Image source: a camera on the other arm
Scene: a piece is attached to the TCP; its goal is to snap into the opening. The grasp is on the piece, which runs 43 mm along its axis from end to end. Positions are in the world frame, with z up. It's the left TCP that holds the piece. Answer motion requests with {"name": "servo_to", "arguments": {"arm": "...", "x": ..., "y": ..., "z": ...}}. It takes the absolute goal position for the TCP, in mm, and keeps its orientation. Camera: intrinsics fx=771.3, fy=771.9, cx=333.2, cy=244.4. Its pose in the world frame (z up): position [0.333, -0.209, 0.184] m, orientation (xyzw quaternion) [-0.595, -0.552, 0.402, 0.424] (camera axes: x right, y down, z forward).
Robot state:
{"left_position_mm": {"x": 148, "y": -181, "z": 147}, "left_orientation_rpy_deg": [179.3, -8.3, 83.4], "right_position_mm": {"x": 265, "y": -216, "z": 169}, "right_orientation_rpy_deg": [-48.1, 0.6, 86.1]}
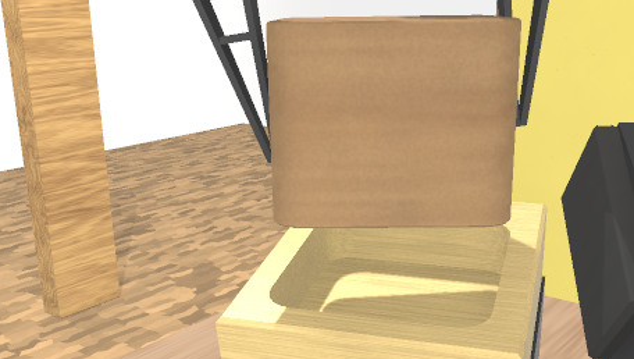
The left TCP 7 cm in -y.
{"name": "servo_to", "arguments": {"arm": "left", "x": 148, "y": -251, "z": 147}}
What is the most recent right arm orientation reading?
[-48.1, 0.6, 86.1]
